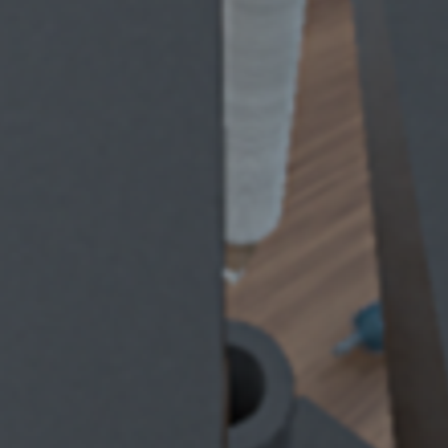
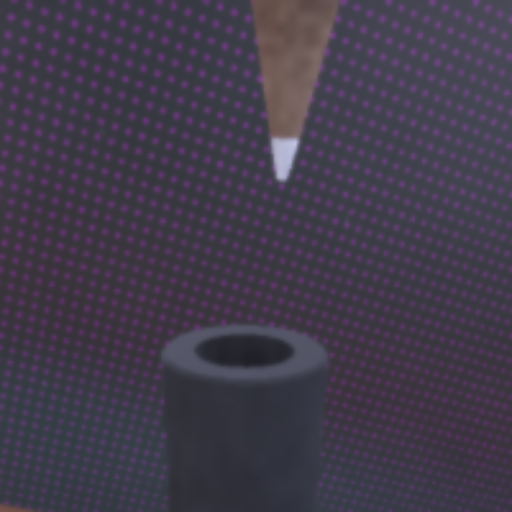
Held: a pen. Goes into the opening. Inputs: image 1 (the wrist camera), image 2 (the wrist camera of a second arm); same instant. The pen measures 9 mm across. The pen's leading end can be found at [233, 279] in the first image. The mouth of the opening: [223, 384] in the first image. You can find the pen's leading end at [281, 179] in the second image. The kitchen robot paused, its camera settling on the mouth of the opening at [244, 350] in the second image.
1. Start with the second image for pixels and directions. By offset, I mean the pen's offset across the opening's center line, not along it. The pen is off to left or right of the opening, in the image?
Right

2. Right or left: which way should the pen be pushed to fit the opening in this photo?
It should be pushed to the left.

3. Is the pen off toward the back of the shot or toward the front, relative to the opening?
Toward the back

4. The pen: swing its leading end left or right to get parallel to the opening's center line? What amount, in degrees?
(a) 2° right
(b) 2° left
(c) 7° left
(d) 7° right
a

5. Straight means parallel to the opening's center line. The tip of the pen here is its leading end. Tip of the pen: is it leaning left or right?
Left.
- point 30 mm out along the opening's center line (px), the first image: [222, 239]
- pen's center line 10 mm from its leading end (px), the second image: [291, 54]
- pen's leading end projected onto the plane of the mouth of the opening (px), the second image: [275, 341]
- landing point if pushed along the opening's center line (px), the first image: [233, 351]
